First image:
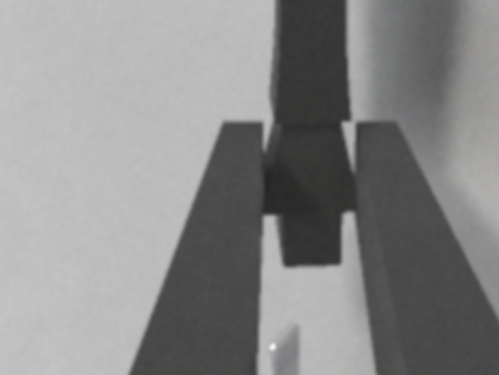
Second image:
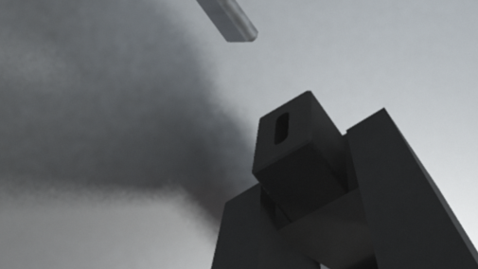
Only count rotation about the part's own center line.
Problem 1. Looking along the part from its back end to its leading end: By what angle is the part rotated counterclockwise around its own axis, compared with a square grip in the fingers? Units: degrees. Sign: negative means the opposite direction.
4
